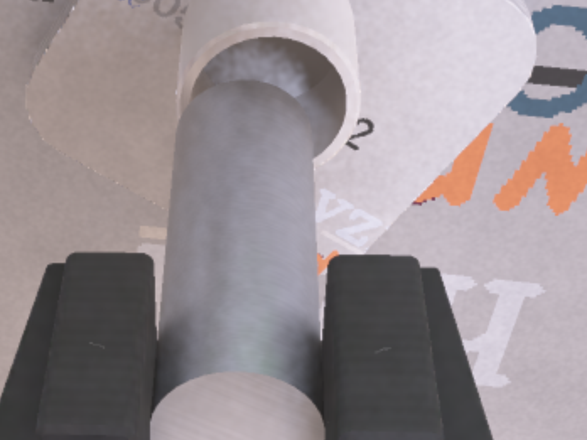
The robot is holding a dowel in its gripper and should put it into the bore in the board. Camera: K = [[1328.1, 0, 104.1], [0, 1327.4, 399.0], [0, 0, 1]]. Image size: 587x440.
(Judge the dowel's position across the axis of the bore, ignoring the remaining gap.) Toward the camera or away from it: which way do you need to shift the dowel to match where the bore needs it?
Toward
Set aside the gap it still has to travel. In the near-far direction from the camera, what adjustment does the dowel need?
Move it nearer the camera.
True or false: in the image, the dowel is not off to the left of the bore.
False
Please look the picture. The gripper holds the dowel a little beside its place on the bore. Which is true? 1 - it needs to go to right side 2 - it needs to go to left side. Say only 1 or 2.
1
